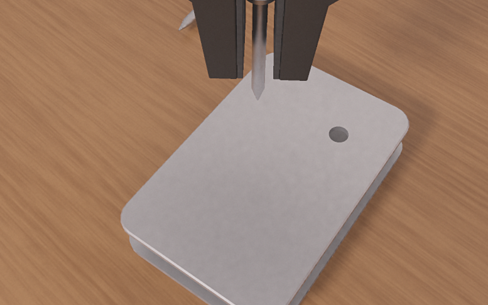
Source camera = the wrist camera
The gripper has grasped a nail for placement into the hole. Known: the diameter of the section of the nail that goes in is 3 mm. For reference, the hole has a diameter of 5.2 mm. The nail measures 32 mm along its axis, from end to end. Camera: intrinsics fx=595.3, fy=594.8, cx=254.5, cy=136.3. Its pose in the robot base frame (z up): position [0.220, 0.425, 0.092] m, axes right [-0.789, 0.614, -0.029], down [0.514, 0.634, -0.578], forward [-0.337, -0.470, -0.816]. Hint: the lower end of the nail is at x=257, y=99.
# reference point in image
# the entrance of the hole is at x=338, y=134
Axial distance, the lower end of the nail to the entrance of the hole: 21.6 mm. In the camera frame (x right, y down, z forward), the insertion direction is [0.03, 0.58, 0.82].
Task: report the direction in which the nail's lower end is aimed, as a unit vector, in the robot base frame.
[0.03, -0.03, -1.00]
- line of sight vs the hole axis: 36 deg
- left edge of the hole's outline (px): x=328, y=133
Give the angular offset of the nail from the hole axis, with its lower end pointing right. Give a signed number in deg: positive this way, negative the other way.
-2
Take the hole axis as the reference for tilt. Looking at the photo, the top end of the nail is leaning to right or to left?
right
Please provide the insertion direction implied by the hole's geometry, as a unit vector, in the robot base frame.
[0.00, 0.00, -1.00]
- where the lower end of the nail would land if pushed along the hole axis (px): x=259, y=152
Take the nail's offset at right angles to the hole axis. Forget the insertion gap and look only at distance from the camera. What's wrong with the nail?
Too close to the camera.
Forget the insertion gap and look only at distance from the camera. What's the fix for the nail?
Move it away from the camera.
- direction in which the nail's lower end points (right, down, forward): [-0.01, 0.58, 0.82]
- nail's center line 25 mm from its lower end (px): x=259, y=18
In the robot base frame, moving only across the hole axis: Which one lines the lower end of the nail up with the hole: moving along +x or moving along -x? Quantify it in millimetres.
-x, 20 mm
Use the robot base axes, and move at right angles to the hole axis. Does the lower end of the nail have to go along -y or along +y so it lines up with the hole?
+y
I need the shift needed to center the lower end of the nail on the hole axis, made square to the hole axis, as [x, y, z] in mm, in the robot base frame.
[-19.6, 8.5, 0.0]
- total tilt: 2 deg
